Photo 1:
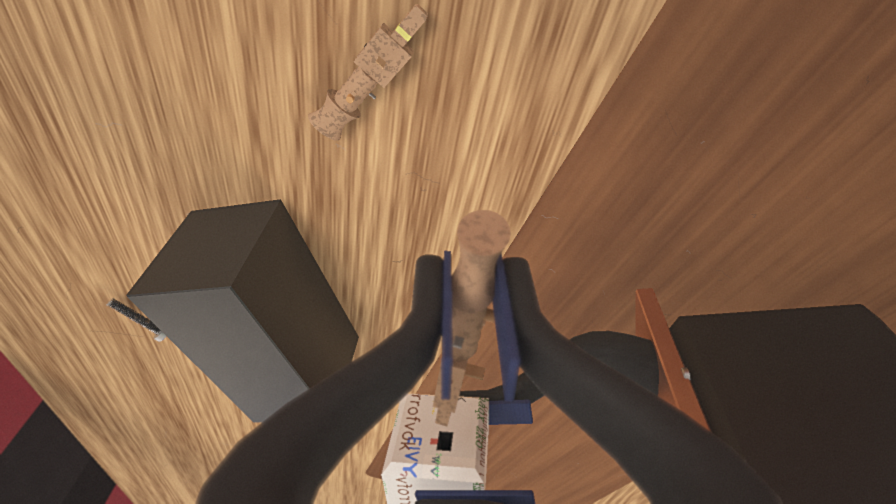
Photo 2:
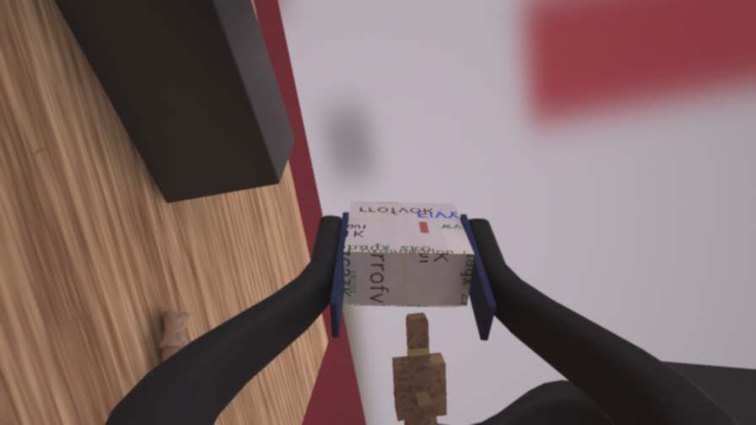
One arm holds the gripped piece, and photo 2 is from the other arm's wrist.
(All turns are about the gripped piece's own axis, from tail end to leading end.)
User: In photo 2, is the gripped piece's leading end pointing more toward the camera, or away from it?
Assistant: Toward
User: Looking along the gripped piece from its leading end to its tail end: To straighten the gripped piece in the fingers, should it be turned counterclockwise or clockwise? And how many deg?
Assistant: 13° clockwise
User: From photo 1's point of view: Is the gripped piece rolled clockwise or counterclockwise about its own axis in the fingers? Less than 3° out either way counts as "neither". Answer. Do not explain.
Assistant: Clockwise
